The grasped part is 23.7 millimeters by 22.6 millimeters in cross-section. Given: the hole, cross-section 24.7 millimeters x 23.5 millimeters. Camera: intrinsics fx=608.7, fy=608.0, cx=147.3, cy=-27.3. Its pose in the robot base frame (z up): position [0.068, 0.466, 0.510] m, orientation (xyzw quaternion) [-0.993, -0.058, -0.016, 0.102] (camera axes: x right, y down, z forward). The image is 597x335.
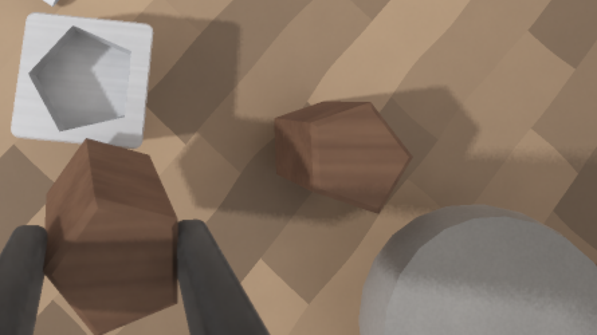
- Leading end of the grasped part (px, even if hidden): (103, 188)
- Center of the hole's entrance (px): (83, 79)
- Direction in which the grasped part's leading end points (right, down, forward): [-0.15, -0.03, 0.99]
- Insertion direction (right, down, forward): [-0.04, 0.20, 0.98]
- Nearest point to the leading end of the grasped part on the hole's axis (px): (82, 78)
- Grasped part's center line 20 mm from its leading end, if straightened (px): (100, 203)
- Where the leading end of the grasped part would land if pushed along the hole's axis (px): (103, 186)
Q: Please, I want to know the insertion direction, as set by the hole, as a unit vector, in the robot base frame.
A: [0.00, 0.00, -1.00]
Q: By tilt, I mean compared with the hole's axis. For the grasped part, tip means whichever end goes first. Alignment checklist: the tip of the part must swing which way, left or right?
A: right
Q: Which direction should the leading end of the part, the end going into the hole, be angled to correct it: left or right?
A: right
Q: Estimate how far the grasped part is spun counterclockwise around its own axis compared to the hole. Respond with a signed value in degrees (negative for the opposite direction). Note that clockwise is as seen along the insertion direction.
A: 7.2
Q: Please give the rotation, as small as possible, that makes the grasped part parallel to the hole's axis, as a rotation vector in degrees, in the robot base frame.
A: [-13, -7, 0]
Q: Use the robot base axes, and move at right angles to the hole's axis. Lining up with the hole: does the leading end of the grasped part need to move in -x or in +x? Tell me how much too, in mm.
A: 8 mm -x
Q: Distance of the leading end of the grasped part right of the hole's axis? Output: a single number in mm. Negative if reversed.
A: 5
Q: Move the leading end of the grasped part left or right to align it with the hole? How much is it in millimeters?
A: 5 mm left
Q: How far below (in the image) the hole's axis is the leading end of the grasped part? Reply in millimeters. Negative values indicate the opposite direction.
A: 24
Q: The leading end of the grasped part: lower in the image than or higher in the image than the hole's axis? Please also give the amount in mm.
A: 24 mm lower
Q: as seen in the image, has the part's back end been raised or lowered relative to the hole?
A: it's been lowered.
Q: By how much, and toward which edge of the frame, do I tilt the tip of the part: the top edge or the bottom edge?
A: 13.5° toward the bottom edge
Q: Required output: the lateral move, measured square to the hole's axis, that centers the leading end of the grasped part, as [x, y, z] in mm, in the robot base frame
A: [-7.8, 23.2, 0.0]
